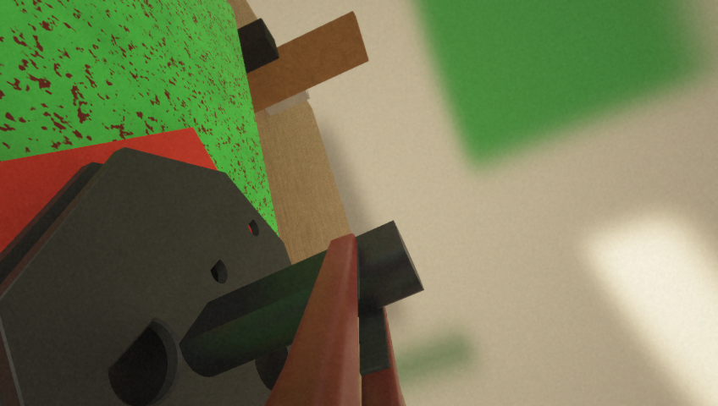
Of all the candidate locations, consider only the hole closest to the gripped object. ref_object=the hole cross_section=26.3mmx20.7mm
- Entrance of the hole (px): [149, 359]
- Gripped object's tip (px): [207, 336]
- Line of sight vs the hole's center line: 46°
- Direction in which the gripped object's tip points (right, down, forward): [-0.90, 0.41, 0.11]
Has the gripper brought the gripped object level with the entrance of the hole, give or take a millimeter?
No
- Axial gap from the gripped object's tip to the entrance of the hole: 15.1 mm
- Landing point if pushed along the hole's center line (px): [170, 350]
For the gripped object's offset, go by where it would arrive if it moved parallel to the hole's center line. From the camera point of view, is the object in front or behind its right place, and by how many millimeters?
Behind, 9.0 mm
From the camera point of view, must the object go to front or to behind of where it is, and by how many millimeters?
To front, 9.0 mm
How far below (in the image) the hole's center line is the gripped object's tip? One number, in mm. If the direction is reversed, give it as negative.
-0.4
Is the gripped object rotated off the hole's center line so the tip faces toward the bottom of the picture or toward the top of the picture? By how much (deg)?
2° down
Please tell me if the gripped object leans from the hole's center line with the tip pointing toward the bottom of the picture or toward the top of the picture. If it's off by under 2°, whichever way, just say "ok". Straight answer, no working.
Down
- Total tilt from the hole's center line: 2°
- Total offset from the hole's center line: 9.0 mm
